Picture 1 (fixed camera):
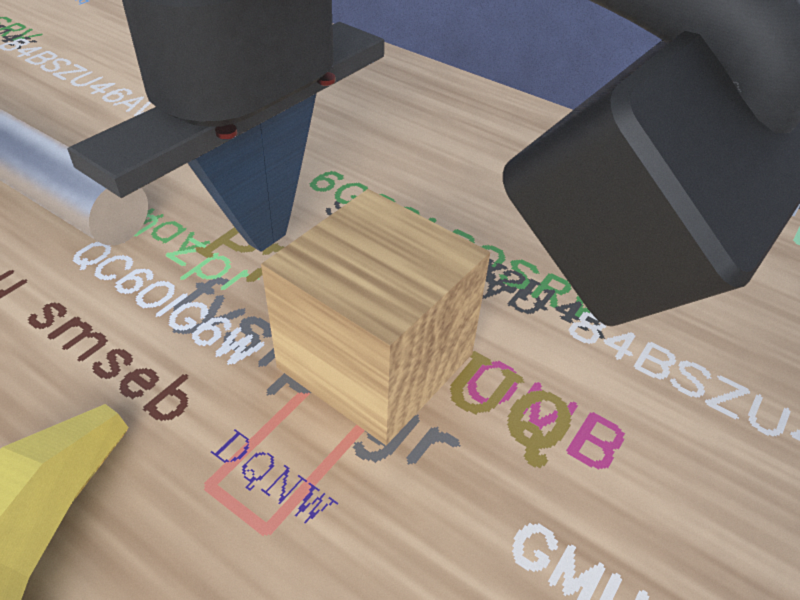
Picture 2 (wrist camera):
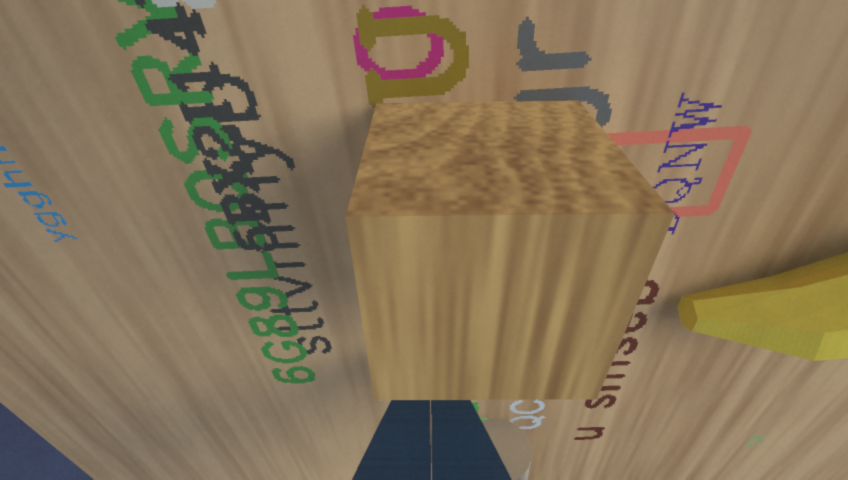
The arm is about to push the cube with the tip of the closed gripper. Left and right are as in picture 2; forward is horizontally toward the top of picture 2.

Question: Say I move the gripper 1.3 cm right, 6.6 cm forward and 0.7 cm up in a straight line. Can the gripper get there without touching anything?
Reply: No.
